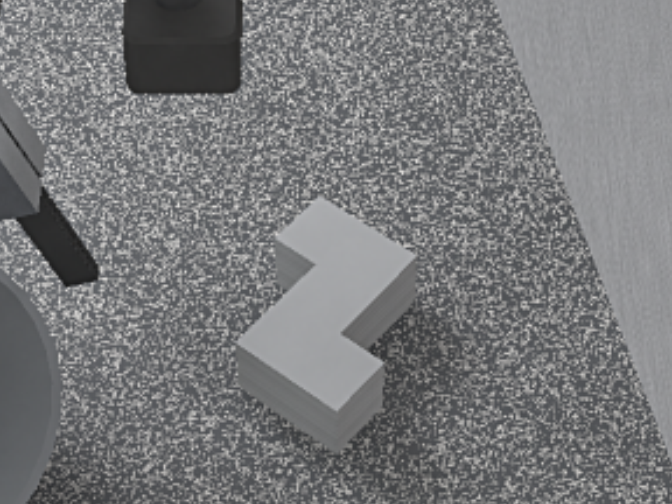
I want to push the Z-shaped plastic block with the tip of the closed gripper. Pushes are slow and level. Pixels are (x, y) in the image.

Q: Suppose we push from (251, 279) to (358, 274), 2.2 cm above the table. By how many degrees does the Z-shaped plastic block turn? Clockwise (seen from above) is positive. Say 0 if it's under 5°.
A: 28
